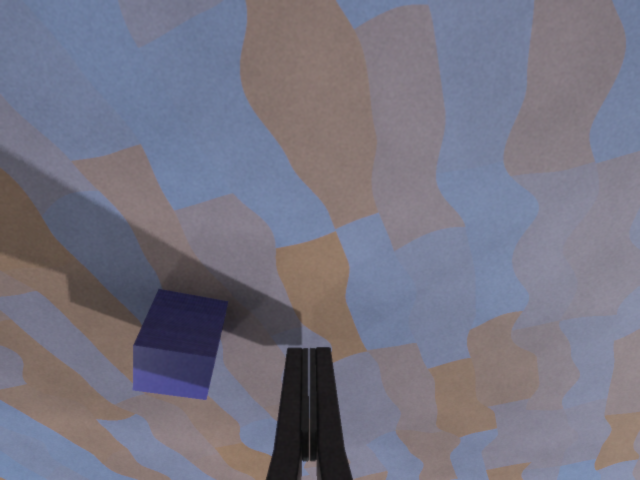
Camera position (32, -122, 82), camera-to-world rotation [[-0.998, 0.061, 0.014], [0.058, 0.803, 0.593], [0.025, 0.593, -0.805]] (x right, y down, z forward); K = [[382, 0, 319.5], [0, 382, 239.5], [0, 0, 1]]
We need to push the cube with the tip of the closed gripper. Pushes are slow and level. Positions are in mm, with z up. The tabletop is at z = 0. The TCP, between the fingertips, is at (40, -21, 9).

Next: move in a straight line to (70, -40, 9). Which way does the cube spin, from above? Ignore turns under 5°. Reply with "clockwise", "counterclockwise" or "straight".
counterclockwise

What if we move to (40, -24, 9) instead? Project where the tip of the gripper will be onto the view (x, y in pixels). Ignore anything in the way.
(308, 357)
